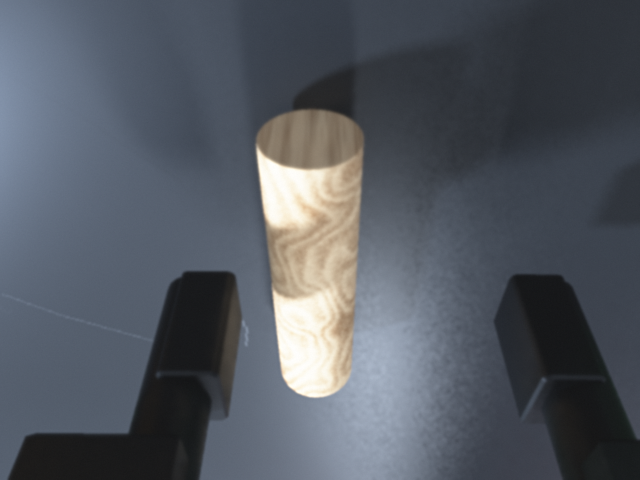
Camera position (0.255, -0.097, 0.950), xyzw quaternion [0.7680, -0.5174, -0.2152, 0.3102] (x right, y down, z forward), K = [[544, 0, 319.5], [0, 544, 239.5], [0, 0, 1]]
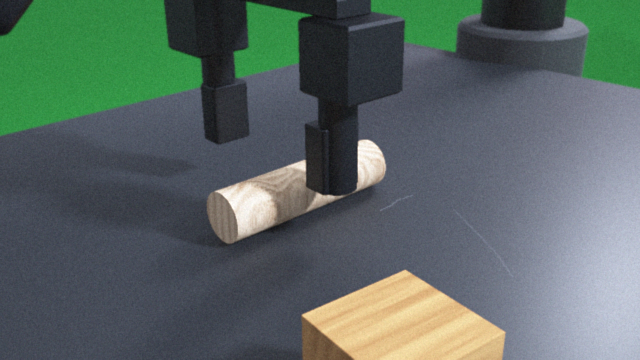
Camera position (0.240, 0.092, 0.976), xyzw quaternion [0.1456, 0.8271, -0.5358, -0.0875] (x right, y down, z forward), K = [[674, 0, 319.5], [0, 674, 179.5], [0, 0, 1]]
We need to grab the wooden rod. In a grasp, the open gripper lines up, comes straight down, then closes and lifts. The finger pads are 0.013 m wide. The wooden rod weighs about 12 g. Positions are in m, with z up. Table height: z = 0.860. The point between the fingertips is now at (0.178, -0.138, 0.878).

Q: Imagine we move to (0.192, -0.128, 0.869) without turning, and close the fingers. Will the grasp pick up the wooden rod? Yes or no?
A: Yes

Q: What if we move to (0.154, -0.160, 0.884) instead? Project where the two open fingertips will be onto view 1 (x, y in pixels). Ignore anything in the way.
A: (297, 394) and (524, 397)

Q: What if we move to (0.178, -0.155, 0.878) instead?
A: (317, 316) and (569, 319)
